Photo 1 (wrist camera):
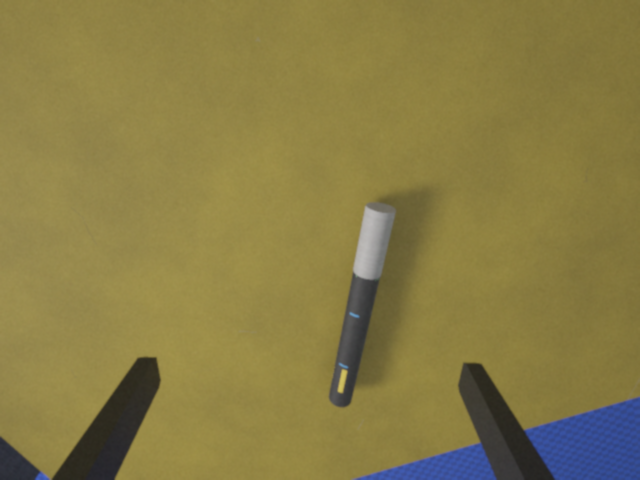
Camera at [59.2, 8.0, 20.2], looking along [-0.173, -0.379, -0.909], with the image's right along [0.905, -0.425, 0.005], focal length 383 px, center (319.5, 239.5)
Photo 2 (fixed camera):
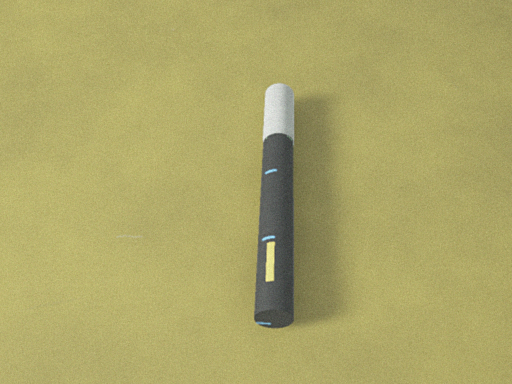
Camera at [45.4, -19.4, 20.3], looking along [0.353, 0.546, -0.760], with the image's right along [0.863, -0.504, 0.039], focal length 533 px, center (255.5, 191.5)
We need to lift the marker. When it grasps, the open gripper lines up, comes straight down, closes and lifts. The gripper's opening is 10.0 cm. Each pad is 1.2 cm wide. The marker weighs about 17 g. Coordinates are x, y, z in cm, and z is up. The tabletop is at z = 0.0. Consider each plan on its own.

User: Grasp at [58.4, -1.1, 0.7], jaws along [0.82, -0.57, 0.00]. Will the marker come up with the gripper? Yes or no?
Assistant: Yes

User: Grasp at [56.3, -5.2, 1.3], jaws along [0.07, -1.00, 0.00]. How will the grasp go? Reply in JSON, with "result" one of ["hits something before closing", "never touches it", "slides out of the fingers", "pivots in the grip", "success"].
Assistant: {"result": "slides out of the fingers"}

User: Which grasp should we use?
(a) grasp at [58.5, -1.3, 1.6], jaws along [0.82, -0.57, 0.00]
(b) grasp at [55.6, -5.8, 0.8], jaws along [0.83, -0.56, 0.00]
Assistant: (b)

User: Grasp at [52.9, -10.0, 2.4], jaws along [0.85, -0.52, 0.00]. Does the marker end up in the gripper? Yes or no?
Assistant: No

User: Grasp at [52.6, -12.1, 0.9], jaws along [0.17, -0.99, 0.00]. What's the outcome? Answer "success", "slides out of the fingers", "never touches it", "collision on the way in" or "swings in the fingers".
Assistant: slides out of the fingers

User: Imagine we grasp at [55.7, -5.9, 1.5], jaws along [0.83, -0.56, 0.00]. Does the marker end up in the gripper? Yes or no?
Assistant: No

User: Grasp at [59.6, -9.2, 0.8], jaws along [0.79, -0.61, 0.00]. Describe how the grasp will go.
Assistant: A finger hits the marker on the way in.

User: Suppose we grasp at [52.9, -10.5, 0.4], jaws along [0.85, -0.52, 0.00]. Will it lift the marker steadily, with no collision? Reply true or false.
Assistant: true

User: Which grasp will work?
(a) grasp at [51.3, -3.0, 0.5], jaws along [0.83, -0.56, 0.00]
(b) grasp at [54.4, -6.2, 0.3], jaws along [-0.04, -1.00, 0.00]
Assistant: (b)

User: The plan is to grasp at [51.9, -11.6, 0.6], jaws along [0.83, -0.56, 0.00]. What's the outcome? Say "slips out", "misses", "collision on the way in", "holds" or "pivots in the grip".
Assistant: holds

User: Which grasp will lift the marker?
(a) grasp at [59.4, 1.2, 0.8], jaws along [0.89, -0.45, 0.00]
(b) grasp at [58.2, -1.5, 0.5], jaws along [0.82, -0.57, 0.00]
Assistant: (b)
